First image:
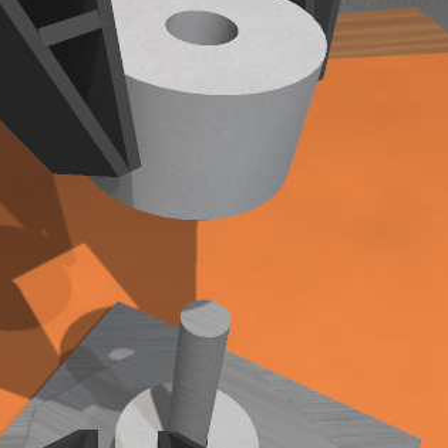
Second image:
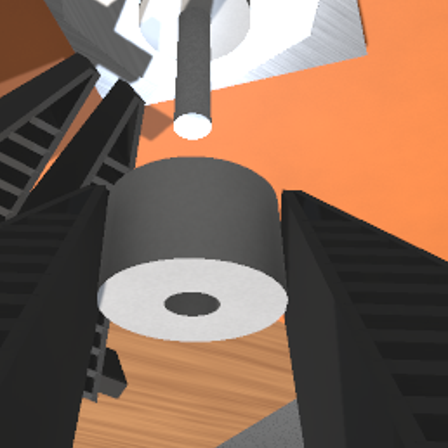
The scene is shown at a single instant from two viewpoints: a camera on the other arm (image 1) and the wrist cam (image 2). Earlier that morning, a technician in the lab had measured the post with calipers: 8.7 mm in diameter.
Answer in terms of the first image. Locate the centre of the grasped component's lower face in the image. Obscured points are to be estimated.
(182, 150)

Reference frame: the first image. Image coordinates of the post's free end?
(205, 318)

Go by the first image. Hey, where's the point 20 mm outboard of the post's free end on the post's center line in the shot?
(219, 228)

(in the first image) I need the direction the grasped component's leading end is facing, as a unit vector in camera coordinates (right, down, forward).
[-0.05, 0.65, 0.76]

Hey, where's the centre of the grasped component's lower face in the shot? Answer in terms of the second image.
(192, 205)

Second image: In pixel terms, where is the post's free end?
(192, 126)

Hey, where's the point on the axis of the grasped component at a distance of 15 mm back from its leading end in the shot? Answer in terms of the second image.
(192, 283)

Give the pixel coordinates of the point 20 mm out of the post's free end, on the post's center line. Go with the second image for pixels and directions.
(191, 198)

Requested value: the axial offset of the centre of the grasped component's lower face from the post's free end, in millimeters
29 mm

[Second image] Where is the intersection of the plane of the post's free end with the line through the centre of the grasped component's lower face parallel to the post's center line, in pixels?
(194, 97)

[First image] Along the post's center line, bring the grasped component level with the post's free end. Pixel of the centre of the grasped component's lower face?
(170, 286)

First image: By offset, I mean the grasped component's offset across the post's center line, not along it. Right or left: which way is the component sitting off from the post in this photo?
left

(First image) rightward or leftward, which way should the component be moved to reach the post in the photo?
rightward

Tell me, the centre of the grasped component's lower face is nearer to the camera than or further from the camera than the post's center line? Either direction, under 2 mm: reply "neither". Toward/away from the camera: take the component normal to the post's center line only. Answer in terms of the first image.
further

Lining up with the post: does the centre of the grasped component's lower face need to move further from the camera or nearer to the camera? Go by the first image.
nearer

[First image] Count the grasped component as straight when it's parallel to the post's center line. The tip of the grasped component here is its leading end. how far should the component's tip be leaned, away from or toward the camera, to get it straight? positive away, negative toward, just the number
-2°

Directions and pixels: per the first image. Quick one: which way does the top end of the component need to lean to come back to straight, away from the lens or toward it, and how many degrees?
Away from the lens, 2°

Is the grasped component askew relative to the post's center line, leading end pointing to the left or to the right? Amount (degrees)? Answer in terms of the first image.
left, 3 degrees

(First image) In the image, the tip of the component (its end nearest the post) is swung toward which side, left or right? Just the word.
left

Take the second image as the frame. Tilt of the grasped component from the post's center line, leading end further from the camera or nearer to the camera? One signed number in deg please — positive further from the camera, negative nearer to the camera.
-4
